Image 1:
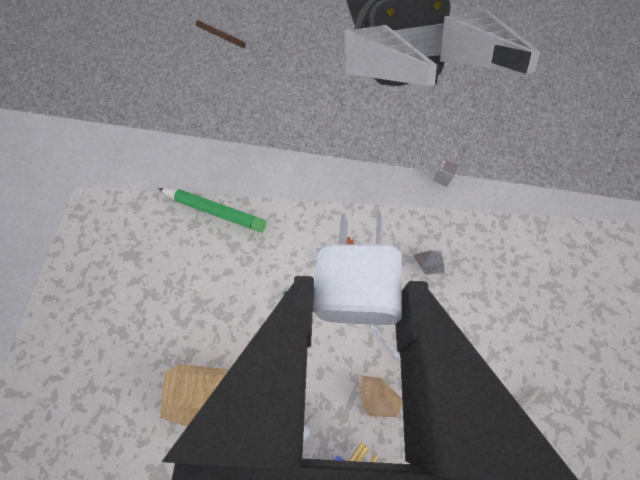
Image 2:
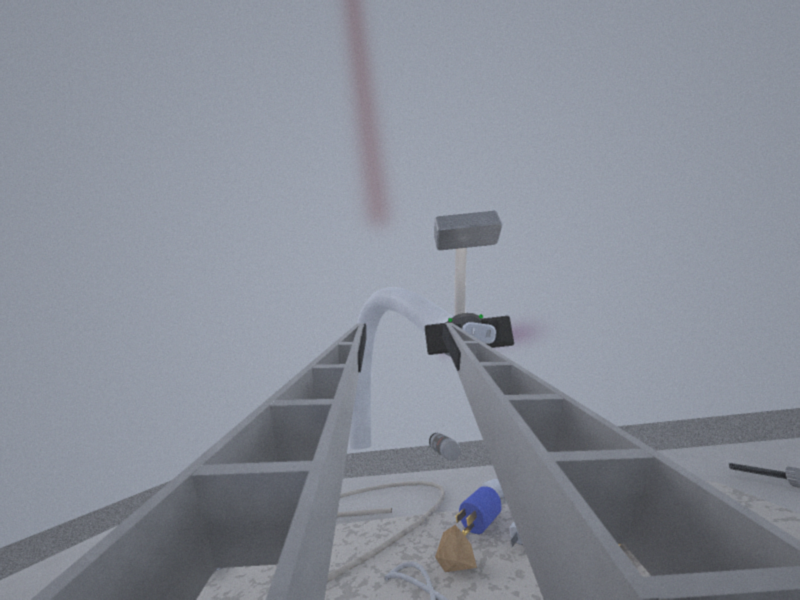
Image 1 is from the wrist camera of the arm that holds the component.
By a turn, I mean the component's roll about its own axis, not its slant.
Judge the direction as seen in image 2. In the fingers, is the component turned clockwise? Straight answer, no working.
yes
